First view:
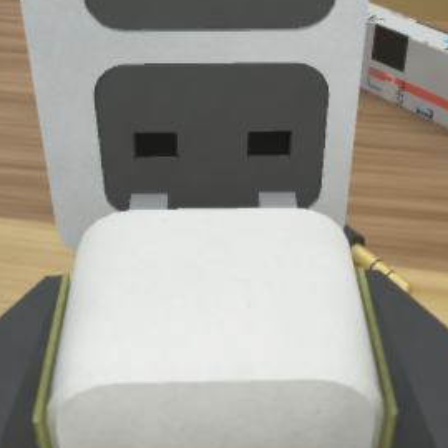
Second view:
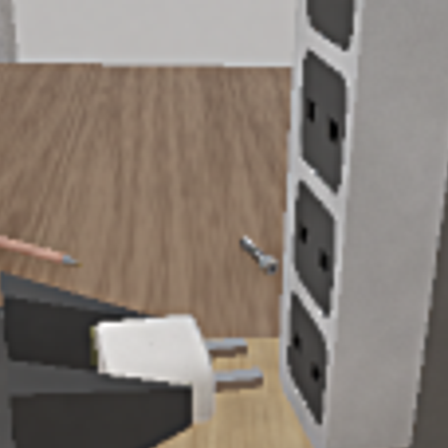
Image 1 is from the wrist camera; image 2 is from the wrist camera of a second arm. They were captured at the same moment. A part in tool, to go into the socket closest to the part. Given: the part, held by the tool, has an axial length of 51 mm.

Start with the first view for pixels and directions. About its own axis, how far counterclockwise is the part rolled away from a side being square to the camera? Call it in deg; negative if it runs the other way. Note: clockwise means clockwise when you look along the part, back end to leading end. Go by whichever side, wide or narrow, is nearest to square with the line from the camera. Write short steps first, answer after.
Across its leading end, its midline runs from x=132, y=201 to x=294, y=199
Square to the camera, that would run from x=132, y=201 to x=294, y=199
So it's rolled about 0°
=> 0

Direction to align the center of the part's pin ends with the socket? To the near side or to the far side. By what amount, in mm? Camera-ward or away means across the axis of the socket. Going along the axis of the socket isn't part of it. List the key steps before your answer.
The first view: leading end at x=213, y=200, socket at x=212, y=145
The second view: leading end at x=253, y=361, socket at x=306, y=357
Let g be the gap along the axis, d the offset away from the first view's camera, and s the offset to the right in the first view
s ≈ 0.0 mm
In the first view it looks 9.6 mm out along the axis: 0.54 g + 0.84 d = 9.6
In the second view it looks 17.9 mm out along the axis: 0.96 g + 0.14 d - 0.24 s = 17.9
Solving: g = 18.7 mm, d = -0.6 mm
=> Far side, 0.6 mm

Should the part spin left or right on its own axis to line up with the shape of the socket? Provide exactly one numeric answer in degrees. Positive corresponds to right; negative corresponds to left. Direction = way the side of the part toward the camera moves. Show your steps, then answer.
Across its leading end, its midline runs from x=132, y=201 to x=294, y=199
Matched to the socket, that would run from x=132, y=201 to x=294, y=199
So it's rolled about 0°
=> 0
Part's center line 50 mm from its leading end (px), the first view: x=216, y=435
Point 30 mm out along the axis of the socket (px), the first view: x=214, y=243
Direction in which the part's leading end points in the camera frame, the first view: [-0.03, -0.60, 0.80]
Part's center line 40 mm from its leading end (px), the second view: x=137, y=373
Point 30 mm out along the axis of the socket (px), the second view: x=221, y=365
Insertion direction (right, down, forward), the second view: [0.97, -0.11, 0.23]
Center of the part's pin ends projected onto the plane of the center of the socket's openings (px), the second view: x=306, y=356
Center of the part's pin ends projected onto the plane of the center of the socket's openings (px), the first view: x=212, y=143

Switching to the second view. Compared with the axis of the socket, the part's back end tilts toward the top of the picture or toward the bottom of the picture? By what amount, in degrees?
0°
